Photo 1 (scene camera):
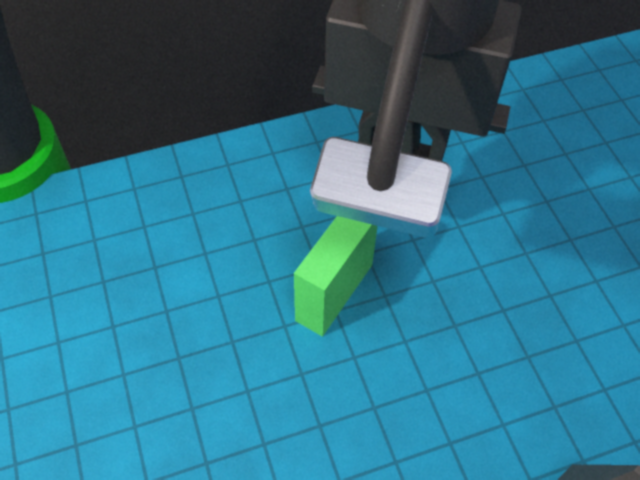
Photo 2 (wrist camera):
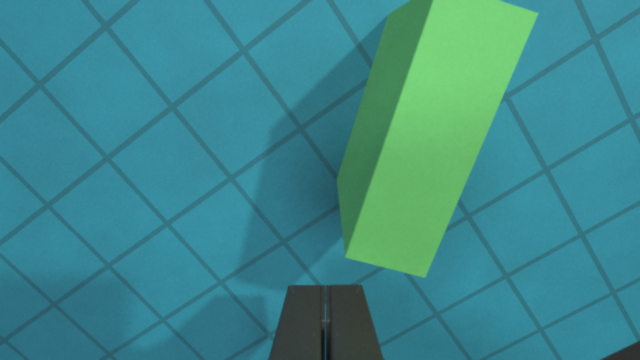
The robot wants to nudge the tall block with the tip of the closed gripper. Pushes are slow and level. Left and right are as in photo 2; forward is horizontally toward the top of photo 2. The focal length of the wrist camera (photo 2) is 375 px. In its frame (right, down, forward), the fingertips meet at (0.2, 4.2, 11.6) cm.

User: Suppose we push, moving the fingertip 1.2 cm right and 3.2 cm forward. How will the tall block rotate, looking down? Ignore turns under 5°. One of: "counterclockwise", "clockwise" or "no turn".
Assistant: no turn

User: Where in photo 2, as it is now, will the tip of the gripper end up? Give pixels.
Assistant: (367, 221)
